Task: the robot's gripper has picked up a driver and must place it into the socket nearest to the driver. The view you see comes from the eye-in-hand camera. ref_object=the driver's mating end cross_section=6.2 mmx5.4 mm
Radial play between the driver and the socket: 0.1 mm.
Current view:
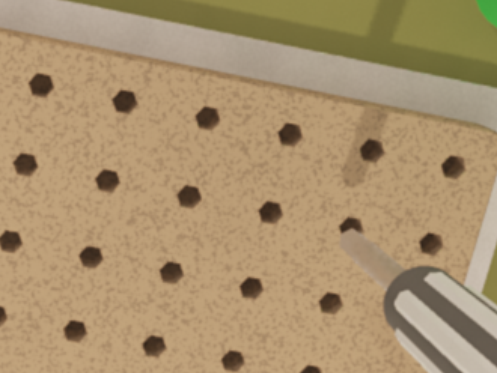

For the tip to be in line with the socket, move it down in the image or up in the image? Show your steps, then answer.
Tip at [350, 240], socket at [351, 228]
Gap along the axis ≈ 12.6 mm
Pushed straight in, it lands at [336, 226]
Its miss has a component of 2.3 px up in the image
Scale that way ≈ 3.77 px/mm
Offset = 2.3 / 3.77 = 0.6 mm
Answer: down
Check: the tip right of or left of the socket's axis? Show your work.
Tip at [350, 240], socket at [351, 228]
Gap along the axis ≈ 12.6 mm
Pushed straight in, it lands at [336, 226]
Its miss has a component of 15.0 px left
Scale that way ≈ 3.91 px/mm
Offset = 15.0 / 3.91 = 3.8 mm
Answer: left
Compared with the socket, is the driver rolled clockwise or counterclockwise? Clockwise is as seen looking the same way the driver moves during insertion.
clockwise
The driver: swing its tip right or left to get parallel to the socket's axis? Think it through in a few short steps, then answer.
Tip at [350, 240]
50 mm back along its center line: [432, 312]
If it were straight, that would be at [421, 312]
The difference has a component of 10.8 px right
At about 5.1 px/mm, that's 10.8 / 5.1 = 2.1 mm
Its back end leans asin(2.1 / 50) = 2° that way, so its tip points left
Answer: right
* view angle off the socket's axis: 22 deg
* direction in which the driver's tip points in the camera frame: [-0.04, -0.21, 0.98]
